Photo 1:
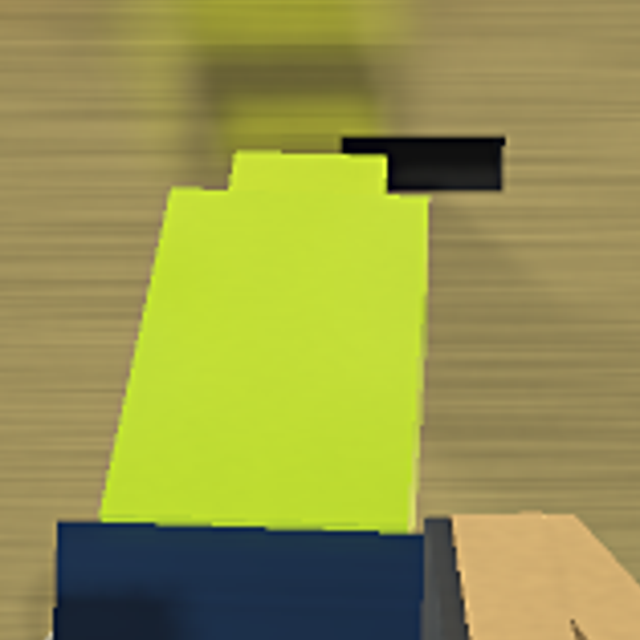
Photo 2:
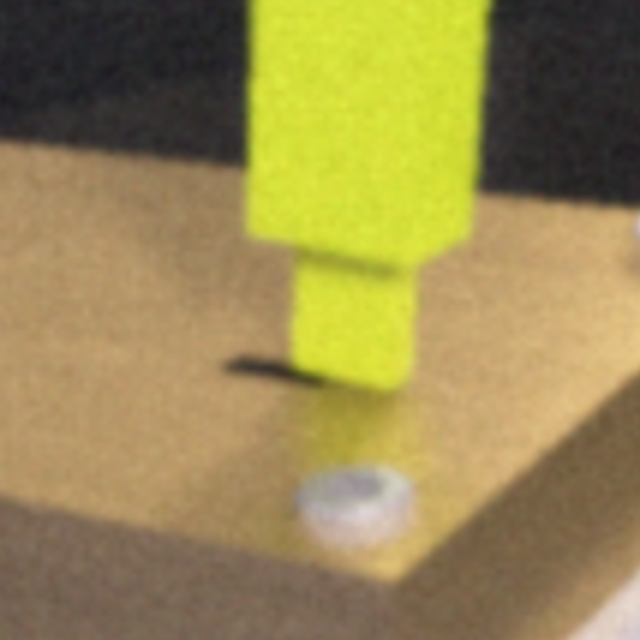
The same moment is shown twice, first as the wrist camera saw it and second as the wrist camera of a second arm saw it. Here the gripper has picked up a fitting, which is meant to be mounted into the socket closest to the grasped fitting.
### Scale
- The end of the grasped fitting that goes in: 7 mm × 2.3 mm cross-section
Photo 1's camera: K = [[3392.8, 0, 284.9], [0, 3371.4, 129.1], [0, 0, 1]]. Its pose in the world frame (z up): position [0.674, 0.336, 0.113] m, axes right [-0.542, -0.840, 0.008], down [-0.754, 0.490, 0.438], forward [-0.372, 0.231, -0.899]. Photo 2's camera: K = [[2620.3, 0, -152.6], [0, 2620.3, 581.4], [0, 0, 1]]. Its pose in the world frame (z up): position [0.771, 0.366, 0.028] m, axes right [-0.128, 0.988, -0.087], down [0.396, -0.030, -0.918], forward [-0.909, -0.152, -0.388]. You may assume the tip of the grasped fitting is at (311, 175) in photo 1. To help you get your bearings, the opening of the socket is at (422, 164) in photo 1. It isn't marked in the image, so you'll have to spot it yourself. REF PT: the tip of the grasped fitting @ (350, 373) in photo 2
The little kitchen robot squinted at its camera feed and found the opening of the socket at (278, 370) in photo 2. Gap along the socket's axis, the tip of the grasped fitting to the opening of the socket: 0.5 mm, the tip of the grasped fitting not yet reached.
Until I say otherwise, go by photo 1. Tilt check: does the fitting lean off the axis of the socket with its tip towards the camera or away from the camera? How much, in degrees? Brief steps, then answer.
Tip at (311, 175)
30 mm back along its center line: (264, 520)
If it were straight, that would be at (324, 462)
The difference has a component of 55.6 px away from the camera
At about 23.57 px/mm, that's 55.6 / 23.57 = 2.4 mm
Its rear end leans asin(2.4 / 30) = 5° that way, so its tip points towards the camera
=> Towards, 5 deg
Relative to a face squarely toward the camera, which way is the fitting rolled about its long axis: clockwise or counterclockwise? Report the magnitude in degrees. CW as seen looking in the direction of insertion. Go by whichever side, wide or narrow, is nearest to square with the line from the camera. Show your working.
Across its tip, its midline runs from (235, 172) to (387, 177)
Square to the camera, that would run from (236, 164) to (387, 185)
So it's rolled about 7° counterclockwise
=> Counterclockwise, 7 deg
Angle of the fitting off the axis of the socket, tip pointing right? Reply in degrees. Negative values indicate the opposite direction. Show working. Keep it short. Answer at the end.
Tip at (311, 175)
30 mm back along its center line: (264, 520)
If it were straight, that would be at (324, 462)
The difference has a component of 64.8 px left
At about 26.38 px/mm, that's 64.8 / 26.38 = 2.5 mm
Its rear end leans asin(2.5 / 30) = 5° that way, so its tip points right
=> 5
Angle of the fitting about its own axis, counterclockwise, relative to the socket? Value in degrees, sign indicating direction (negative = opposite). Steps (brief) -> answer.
Across its tip, its midline runs from (235, 172) to (387, 177)
Matched to the socket, that would run from (235, 172) to (387, 177)
So it's rolled about 0°
=> 0
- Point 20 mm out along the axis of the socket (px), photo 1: (444, 341)
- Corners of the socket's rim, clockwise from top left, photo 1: (340, 136), (504, 136), (503, 193), (339, 193)
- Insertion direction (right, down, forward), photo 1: [-0.01, -0.35, 0.94]
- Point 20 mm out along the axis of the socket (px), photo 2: (253, 65)
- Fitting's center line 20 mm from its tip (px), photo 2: (367, 56)
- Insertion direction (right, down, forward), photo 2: [0.15, 0.88, 0.45]
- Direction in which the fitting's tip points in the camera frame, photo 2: [0.04, 0.90, 0.44]
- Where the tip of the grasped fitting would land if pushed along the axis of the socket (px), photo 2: (351, 380)
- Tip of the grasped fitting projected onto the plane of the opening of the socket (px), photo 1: (311, 171)
